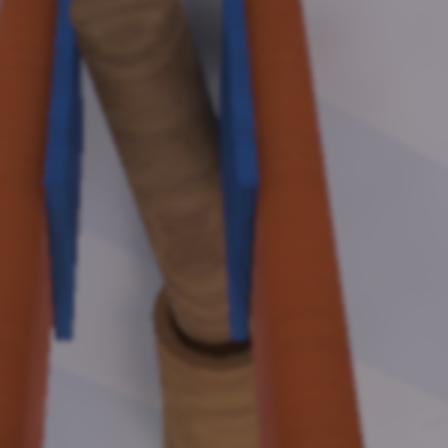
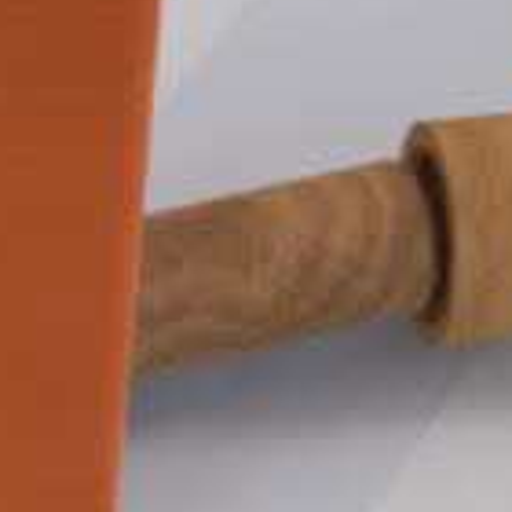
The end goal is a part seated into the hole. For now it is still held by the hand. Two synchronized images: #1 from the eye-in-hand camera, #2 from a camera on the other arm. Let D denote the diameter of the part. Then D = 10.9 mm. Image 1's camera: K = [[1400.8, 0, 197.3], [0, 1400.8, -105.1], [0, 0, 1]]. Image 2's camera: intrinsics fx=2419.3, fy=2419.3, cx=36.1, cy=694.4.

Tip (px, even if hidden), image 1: x=223, y=306
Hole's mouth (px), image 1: x=221, y=311
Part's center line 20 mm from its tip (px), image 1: x=183, y=184
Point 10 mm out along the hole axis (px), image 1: x=216, y=252
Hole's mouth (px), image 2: x=424, y=234
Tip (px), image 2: x=411, y=233
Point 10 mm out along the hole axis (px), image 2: x=286, y=248
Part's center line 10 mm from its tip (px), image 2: x=279, y=264
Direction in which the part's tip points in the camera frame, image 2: [0.95, -0.25, 0.18]
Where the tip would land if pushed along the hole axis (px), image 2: x=424, y=232
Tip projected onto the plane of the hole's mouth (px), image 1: x=223, y=311
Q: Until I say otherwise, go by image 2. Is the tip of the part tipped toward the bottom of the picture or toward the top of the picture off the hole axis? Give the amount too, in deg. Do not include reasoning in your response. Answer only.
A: Up, 7 degrees
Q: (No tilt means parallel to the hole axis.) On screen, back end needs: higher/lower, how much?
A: Higher, 7°
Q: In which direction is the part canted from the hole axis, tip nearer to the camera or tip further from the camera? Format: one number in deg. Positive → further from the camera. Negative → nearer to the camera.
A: 6
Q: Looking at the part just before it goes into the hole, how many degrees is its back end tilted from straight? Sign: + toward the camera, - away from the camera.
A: +6°
